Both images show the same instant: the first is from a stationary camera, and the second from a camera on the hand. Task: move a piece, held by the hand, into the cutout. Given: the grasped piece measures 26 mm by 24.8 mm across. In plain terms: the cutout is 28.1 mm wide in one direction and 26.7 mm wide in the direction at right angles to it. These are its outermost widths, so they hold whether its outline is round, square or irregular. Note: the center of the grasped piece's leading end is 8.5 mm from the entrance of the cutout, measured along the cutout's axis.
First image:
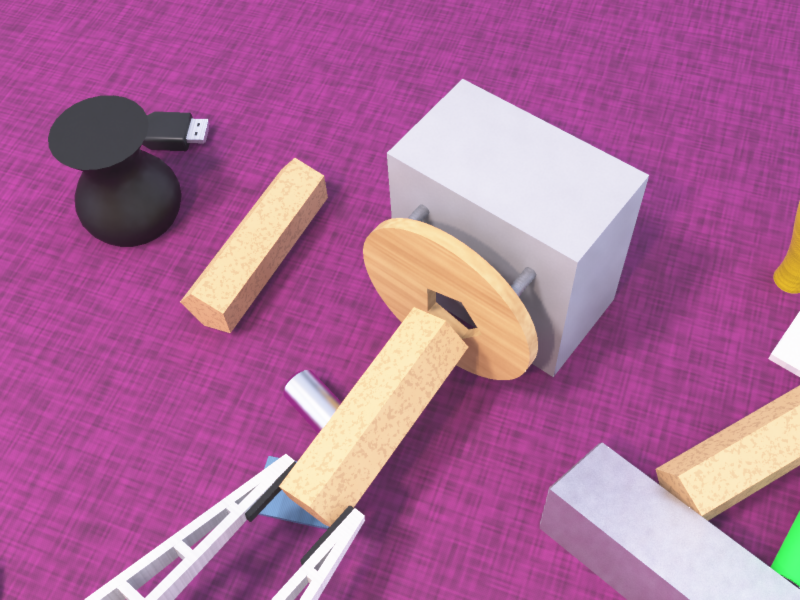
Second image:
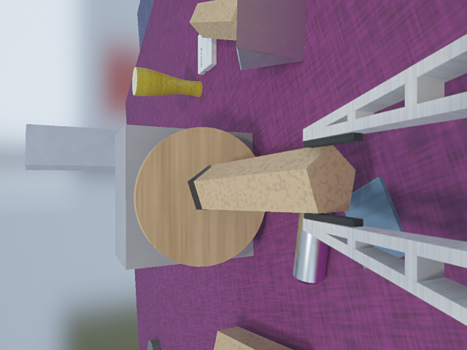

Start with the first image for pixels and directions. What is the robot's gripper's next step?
Swing the piece's tail end 5° to the left and 6° nearer to the camera, pivoting on its leading end. Move the piece 0.8 mm further from the camera. Then slide it straight in.
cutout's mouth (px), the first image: (451, 315)
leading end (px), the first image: (439, 329)
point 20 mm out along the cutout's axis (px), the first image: (420, 350)
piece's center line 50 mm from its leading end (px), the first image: (363, 432)
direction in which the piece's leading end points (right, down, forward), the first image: [0.58, -0.76, 0.31]
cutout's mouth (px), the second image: (210, 189)
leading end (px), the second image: (214, 188)
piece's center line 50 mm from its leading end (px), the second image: (271, 185)
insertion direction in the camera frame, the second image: [-0.44, 0.02, 0.90]
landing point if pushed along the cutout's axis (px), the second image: (209, 188)
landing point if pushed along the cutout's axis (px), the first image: (452, 314)
